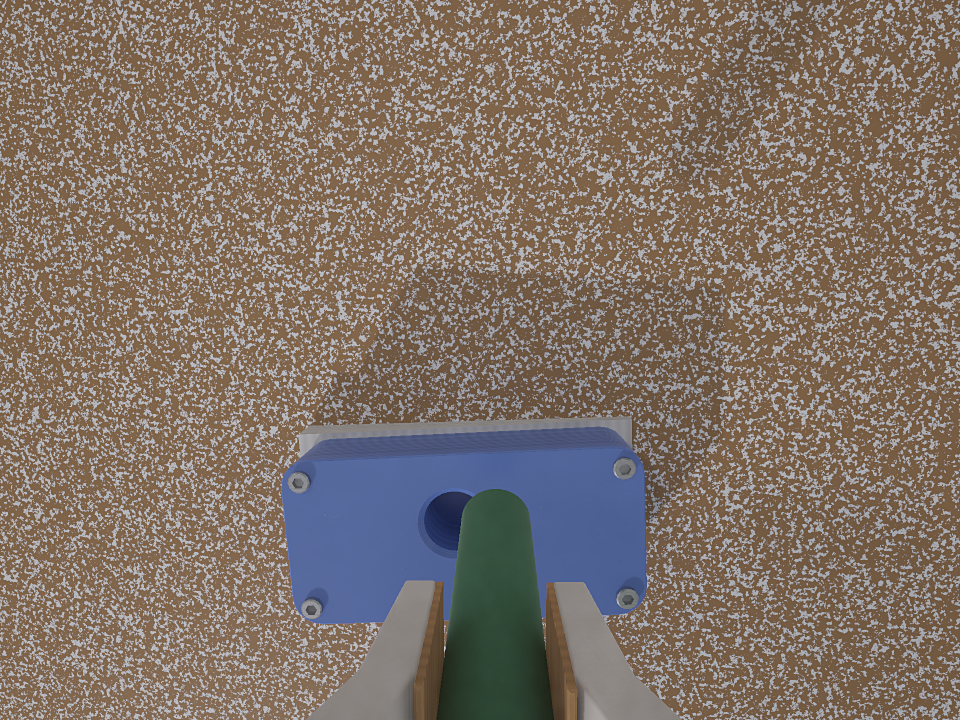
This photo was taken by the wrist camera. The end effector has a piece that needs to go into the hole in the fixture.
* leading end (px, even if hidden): (495, 517)
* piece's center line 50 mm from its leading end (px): (495, 703)
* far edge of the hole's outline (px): (452, 553)
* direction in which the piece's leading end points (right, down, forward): [0.04, -0.22, 0.97]
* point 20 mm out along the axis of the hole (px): (448, 560)
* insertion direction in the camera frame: [0.04, -0.14, 0.99]
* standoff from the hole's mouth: 22.6 mm
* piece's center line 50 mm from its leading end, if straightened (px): (496, 674)
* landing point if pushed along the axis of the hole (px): (495, 482)

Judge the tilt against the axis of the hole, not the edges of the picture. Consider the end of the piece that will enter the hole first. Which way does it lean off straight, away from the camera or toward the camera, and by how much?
Toward the camera, 5°

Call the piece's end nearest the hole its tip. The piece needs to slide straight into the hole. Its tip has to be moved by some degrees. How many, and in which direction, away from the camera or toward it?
5 degrees, away from the camera.

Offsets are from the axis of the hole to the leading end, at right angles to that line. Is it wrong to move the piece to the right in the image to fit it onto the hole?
Yes

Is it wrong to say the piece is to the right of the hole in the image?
No

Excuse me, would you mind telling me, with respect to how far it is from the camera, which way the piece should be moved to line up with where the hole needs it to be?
Farther from the camera

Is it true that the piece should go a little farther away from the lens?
Yes
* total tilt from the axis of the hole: 5°
